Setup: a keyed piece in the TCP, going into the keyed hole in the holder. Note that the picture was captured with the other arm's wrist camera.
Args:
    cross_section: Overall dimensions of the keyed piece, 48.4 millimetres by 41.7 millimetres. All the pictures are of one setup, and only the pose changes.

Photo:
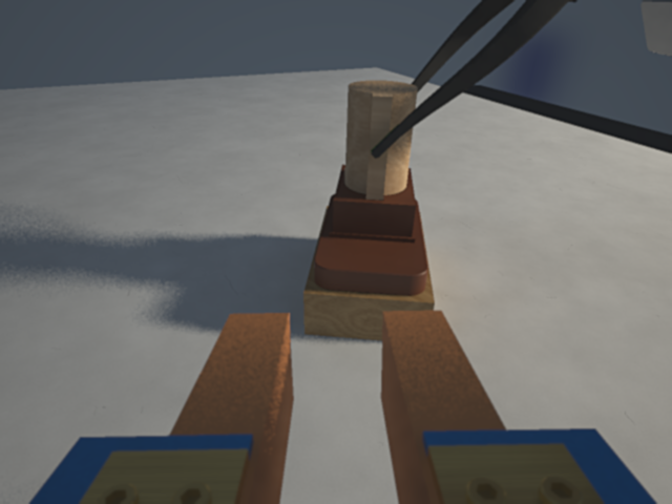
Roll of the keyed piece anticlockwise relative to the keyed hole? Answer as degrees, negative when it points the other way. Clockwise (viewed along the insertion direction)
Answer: 0

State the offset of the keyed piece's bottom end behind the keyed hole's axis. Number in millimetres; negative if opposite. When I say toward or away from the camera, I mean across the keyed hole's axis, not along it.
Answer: 0

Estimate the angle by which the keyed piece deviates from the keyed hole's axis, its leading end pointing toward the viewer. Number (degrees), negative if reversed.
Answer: 0
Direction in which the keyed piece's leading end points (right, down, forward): [-0.02, 0.84, 0.54]
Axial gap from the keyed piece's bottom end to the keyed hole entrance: 0 mm

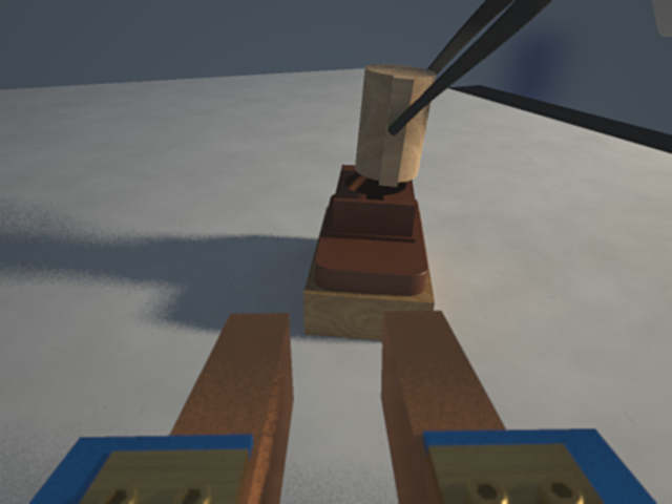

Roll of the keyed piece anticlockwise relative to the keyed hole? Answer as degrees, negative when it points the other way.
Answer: 2
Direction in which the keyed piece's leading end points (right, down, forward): [-0.07, 0.84, 0.54]
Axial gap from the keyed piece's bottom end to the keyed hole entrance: 10 mm

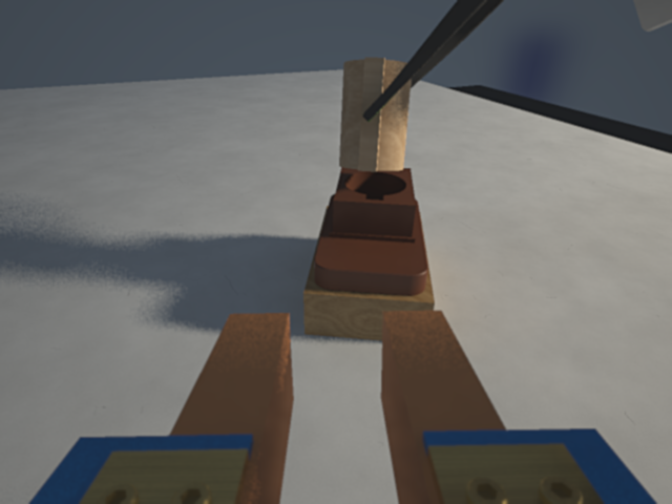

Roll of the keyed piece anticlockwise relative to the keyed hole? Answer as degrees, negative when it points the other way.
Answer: -4

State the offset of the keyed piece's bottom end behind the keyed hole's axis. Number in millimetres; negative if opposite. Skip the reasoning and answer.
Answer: -5

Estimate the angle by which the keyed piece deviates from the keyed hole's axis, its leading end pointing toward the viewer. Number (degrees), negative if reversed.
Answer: 15
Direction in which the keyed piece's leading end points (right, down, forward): [-0.04, 0.95, 0.29]
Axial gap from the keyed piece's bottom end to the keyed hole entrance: 13 mm

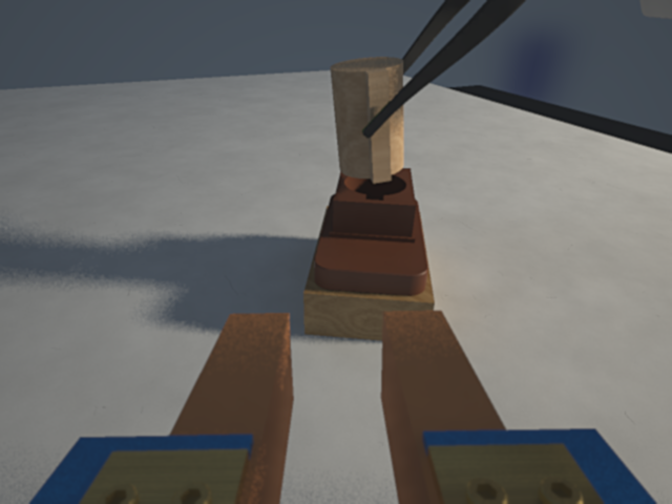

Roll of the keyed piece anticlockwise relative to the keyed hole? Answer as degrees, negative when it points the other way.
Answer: 15

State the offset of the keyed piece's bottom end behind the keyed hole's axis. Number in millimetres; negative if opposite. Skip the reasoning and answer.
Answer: -5

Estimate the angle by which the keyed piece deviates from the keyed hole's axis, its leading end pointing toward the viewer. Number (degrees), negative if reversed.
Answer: -2
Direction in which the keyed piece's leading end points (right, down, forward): [0.09, 0.83, 0.55]
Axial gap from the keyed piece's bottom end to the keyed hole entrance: 14 mm
